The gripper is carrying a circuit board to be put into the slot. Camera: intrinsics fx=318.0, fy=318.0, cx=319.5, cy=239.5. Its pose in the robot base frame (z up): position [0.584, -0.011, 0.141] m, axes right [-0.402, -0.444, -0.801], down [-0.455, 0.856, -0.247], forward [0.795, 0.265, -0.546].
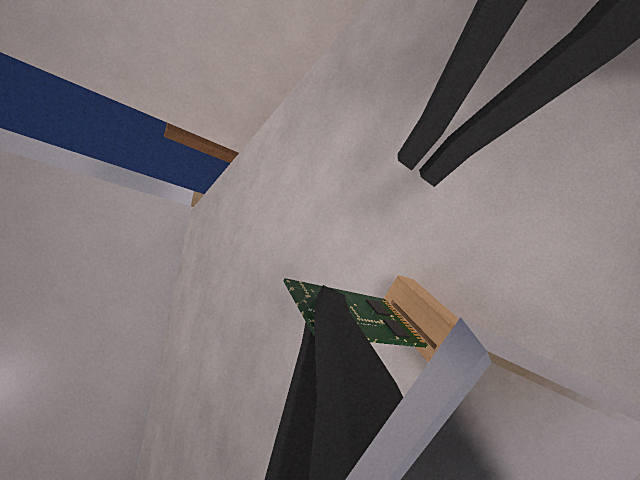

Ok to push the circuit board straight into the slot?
Yes. It's lined up and straight, so guide it straight in.
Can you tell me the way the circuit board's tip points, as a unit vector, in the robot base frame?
[0.00, 0.00, -1.00]
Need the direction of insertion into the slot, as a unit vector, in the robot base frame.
[0.00, 0.00, -1.00]
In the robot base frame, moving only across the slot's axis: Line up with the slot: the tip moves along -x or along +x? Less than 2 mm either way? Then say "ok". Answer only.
ok
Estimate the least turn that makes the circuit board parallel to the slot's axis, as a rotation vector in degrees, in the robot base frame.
[0, 0, 0]
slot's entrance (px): (411, 322)
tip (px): (404, 321)
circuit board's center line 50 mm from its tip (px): (318, 307)
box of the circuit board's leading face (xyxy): [384, 299, 428, 347]
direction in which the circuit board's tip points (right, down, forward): [0.80, 0.25, 0.55]
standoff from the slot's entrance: 5 mm
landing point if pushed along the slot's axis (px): (411, 322)
